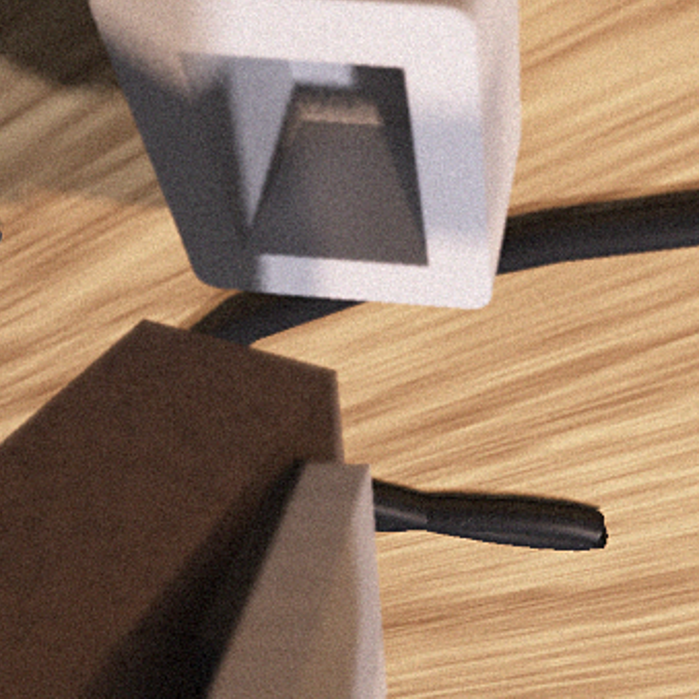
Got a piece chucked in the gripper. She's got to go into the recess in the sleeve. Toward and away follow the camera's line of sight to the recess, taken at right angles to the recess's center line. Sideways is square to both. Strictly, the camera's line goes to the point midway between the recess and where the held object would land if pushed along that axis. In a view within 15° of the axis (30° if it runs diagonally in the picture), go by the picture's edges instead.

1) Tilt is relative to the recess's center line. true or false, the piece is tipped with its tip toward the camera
false

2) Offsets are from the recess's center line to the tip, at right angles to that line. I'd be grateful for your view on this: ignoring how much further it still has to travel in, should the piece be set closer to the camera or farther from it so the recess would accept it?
closer

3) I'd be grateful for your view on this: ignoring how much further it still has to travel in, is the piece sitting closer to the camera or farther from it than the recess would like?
farther

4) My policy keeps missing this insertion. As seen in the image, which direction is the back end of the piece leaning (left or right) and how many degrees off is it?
Left, 17 degrees

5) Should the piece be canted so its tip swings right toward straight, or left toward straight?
Left

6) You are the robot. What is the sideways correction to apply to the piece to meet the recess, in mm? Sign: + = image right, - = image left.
-4 mm

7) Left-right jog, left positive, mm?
4 mm

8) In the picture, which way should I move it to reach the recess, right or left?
left
